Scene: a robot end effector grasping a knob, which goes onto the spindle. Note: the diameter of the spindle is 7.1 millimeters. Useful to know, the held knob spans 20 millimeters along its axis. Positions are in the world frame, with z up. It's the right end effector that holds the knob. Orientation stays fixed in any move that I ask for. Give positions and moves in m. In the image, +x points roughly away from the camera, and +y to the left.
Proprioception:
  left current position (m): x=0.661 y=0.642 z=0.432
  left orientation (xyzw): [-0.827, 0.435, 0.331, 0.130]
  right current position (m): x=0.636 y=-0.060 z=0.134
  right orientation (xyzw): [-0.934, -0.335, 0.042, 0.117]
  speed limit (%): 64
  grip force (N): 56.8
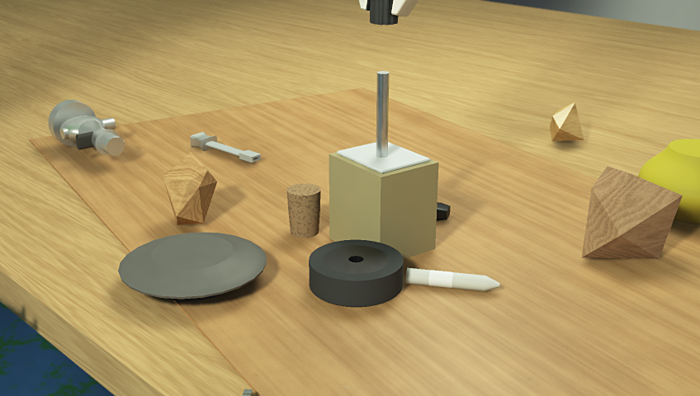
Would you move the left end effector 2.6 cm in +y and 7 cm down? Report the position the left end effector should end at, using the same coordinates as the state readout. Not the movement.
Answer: x=0.661 y=0.668 z=0.362

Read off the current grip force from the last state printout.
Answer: 56.8 N
